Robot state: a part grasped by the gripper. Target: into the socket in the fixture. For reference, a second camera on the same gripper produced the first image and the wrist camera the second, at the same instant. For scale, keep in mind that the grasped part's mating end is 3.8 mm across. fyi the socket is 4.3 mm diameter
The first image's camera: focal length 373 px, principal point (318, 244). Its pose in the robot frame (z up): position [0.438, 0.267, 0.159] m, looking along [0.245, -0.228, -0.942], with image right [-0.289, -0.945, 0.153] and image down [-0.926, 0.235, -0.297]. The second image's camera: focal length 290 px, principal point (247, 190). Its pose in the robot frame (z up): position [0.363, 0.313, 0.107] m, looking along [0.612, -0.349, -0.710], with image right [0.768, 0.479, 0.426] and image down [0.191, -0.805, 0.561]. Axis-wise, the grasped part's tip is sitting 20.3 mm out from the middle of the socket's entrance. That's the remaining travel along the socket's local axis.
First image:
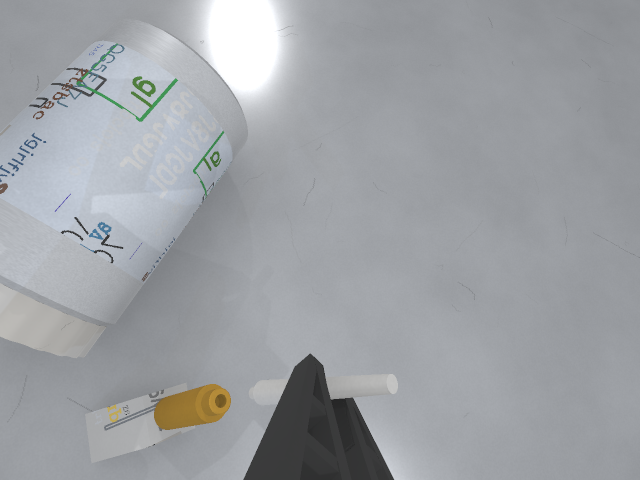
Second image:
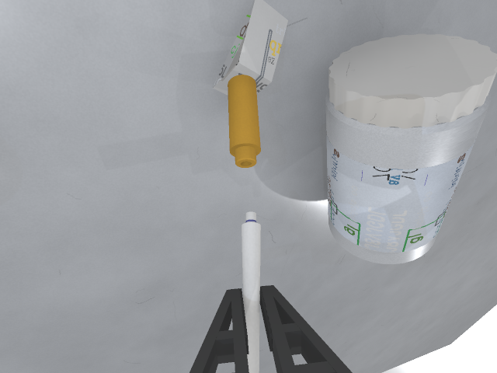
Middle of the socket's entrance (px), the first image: (220, 400)
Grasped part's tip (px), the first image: (253, 393)
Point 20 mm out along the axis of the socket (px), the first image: (256, 392)
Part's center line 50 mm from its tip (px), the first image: (391, 383)
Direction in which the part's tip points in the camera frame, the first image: [-0.70, 0.30, 0.65]
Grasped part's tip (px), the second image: (251, 213)
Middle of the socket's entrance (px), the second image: (245, 163)
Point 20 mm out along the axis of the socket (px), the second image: (248, 213)
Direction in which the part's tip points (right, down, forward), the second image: [0.00, -0.91, 0.42]
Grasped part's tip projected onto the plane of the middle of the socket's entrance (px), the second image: (248, 162)
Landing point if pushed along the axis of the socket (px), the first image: (217, 401)

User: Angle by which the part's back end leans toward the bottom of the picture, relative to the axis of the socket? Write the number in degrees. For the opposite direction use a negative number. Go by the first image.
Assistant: 5

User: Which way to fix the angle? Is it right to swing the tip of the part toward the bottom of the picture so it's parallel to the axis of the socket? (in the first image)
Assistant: Yes

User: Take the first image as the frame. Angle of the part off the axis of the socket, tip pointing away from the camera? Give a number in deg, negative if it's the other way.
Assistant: 1

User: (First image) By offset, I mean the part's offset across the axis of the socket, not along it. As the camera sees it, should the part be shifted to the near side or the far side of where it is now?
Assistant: the far side

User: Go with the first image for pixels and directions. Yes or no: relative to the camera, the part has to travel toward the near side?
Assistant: No
